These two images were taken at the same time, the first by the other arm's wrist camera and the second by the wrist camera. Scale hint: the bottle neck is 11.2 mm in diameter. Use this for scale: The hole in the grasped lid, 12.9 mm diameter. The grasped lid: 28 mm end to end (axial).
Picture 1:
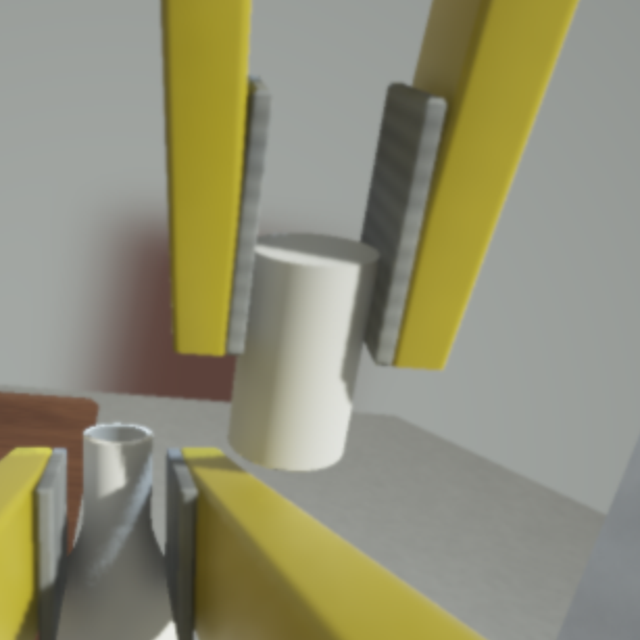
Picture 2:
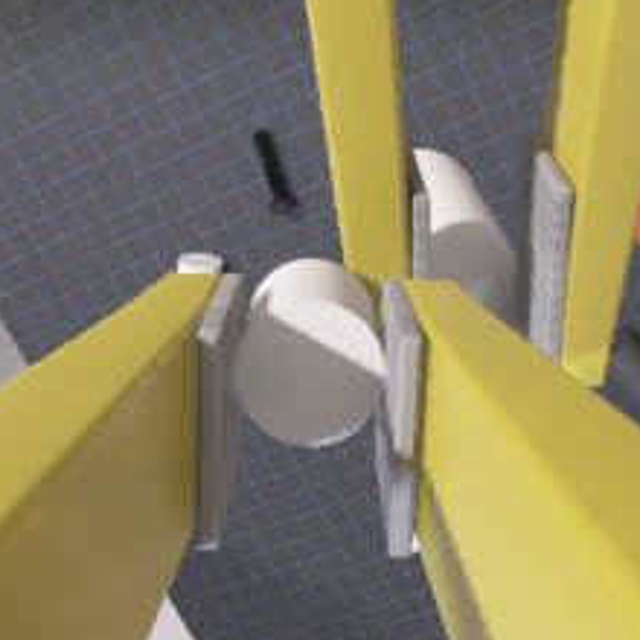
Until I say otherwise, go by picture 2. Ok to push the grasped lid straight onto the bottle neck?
Not yet. Tilt the grasped lid's tail end 10° away from the camera, pivoting on its leading end. Shift the grasped lid 21.1 mm right and 16.4 mm away from the camera. Then guide it straight on.
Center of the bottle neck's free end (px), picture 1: (118, 433)
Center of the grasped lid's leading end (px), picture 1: (284, 444)
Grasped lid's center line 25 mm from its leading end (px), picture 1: (310, 273)
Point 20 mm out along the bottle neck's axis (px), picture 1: (119, 305)
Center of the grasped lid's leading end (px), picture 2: (311, 319)
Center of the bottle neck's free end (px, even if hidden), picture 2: (488, 383)
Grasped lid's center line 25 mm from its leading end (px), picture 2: (309, 366)
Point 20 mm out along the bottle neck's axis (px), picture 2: (516, 453)
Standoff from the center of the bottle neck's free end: 2.0 mm
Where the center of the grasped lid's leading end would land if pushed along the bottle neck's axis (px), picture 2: (311, 314)
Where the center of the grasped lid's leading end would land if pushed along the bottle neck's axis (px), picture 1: (283, 457)
